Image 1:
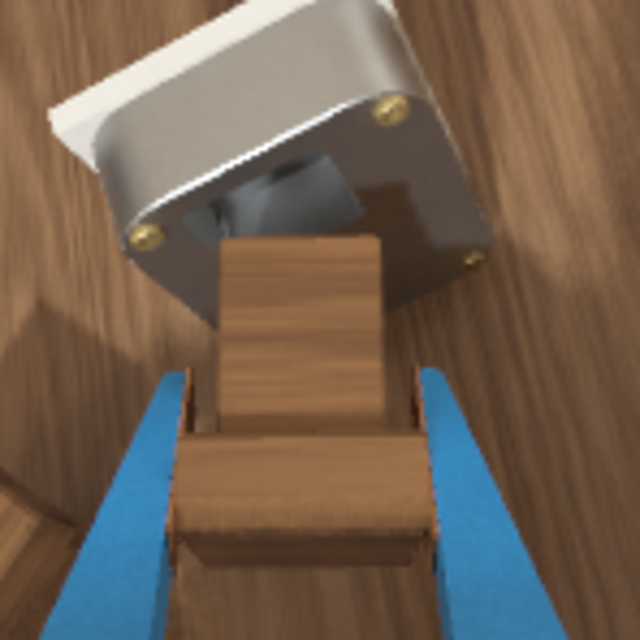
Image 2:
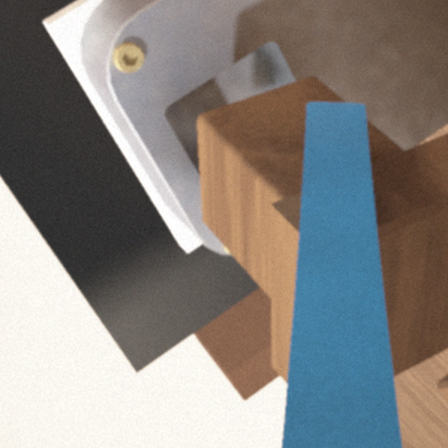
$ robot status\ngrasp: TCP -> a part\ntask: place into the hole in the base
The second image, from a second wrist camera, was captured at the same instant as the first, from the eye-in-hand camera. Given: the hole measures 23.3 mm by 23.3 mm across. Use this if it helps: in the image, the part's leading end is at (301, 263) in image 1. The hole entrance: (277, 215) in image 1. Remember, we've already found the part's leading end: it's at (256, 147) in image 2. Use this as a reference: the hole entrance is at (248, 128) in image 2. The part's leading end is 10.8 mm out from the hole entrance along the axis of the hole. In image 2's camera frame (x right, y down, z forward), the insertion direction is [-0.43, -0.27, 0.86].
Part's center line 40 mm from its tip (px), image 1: (304, 537)
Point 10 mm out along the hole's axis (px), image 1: (298, 269)
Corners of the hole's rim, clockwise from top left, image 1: (178, 218), (320, 145), (367, 212), (239, 276)
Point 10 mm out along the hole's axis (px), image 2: (270, 143)
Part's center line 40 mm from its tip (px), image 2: (403, 290)
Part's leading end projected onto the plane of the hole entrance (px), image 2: (232, 131)
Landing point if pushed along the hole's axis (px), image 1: (278, 204)

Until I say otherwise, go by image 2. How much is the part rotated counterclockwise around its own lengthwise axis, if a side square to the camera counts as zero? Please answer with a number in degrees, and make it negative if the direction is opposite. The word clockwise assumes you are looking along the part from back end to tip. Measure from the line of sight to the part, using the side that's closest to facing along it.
-34.6

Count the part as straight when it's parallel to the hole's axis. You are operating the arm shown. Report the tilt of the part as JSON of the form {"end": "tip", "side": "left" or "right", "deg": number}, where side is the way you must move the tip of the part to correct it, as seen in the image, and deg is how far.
{"end": "tip", "side": "right", "deg": 9.6}

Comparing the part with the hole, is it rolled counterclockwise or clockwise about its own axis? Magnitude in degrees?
Clockwise, 18.1°

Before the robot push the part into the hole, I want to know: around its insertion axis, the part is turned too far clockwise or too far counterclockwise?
Too far clockwise

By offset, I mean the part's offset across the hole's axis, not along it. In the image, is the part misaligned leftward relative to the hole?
Yes

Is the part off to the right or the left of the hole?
It's off to the left.

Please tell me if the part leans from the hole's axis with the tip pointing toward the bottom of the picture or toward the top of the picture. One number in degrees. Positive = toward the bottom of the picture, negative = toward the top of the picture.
-17.1

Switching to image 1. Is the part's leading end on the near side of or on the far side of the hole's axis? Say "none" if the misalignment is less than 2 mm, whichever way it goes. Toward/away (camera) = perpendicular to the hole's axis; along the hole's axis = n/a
Near side

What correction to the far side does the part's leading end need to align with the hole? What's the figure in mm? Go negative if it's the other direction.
2.9
